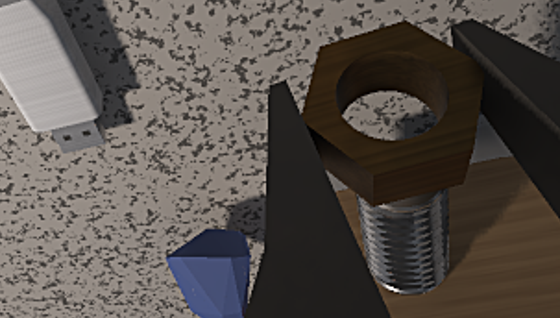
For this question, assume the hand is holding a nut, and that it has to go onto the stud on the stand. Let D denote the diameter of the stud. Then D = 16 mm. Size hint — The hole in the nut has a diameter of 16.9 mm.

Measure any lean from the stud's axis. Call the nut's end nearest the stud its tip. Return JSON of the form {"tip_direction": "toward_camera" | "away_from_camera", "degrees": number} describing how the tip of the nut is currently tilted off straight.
{"tip_direction": "away_from_camera", "degrees": 13}
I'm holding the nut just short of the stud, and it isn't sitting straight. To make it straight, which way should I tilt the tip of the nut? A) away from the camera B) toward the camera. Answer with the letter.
B
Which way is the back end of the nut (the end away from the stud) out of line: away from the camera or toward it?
Toward it
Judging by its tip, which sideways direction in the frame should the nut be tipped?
Right
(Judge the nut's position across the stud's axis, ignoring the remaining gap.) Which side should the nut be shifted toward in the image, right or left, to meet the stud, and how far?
Right, 1 mm
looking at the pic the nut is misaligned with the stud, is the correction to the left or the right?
to the right
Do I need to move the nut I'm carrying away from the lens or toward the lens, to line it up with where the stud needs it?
I need to move it toward the lens.
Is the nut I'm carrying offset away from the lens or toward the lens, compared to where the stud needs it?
It's offset away from the lens.
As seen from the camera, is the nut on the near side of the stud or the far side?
far
